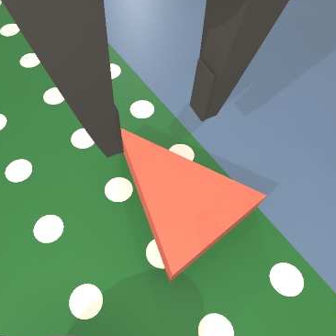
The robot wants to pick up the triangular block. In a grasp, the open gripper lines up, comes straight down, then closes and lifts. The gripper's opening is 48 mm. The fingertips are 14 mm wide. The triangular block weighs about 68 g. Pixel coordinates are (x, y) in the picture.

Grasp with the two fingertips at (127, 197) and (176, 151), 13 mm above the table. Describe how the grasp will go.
It's held firmly, and lifts cleanly.
